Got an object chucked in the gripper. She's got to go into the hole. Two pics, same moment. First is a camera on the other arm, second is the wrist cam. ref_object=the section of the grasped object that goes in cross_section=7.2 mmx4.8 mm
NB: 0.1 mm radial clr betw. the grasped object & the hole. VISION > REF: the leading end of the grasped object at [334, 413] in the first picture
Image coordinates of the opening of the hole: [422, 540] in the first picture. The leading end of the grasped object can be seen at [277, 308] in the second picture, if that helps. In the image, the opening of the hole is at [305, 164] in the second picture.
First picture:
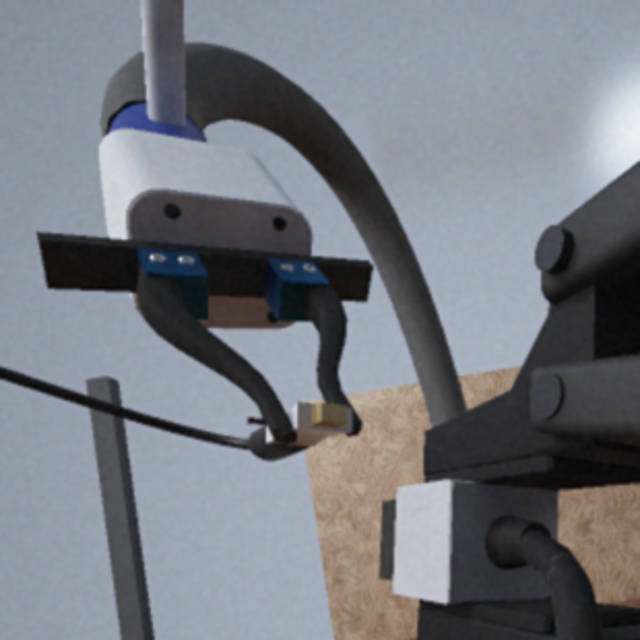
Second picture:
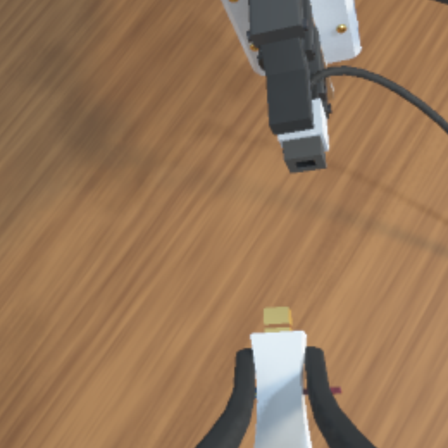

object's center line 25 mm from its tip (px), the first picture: [305, 427]
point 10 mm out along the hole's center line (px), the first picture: [396, 539]
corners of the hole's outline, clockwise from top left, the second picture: [294, 162], [313, 159], [316, 165], [297, 168]
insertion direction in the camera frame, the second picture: [-0.01, -0.90, 0.43]
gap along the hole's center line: 63.1 mm
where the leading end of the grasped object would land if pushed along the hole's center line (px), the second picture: [269, 124]
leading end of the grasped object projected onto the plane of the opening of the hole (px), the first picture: [459, 352]
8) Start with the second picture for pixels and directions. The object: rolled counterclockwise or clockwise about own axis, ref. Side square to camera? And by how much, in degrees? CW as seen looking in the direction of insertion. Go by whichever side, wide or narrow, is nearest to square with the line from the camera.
Unclear from this view: somewhere between 16.0° clockwise and 17.0° counterclockwise. A closer look or another angle would help.
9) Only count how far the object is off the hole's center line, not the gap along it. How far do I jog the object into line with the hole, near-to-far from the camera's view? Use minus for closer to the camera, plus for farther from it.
+31.0 mm
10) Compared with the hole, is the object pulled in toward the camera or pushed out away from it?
Pulled in
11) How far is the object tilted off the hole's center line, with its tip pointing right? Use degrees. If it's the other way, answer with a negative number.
0.0
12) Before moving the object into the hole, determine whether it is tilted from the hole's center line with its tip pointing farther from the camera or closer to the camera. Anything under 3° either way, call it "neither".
neither
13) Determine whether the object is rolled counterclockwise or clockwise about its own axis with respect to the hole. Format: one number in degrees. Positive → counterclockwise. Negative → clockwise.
-2.4
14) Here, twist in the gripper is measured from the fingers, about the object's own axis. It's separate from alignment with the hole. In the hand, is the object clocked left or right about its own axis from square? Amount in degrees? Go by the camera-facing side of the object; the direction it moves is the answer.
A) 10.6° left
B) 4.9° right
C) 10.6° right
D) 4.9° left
A
